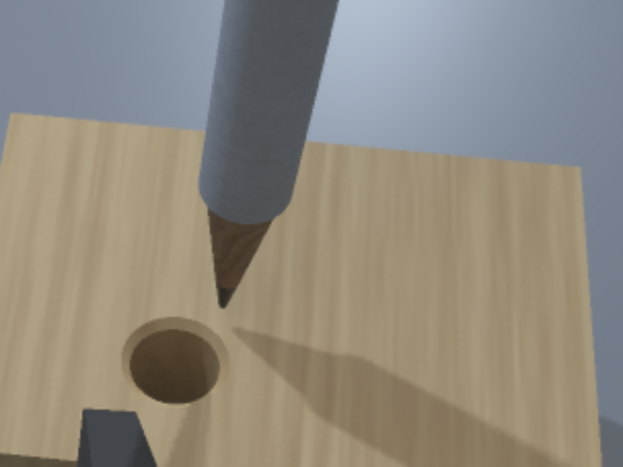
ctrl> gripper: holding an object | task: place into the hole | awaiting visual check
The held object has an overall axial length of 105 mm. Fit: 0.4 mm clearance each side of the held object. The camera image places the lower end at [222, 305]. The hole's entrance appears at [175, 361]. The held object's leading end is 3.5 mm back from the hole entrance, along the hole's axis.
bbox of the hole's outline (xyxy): [129, 324, 220, 399]
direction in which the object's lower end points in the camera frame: [-0.03, 0.46, 0.89]
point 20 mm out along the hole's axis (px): [186, 257]
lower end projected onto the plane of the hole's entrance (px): [220, 322]
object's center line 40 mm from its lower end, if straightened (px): [259, 56]
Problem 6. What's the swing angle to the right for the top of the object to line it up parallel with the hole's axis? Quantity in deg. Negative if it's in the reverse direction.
-1.3
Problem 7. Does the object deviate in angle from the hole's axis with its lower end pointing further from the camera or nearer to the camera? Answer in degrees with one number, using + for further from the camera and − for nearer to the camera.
2.0
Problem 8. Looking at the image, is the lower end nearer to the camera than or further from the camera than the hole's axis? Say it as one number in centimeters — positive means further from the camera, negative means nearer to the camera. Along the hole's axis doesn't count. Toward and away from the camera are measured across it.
0.66
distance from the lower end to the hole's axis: 0.82 cm
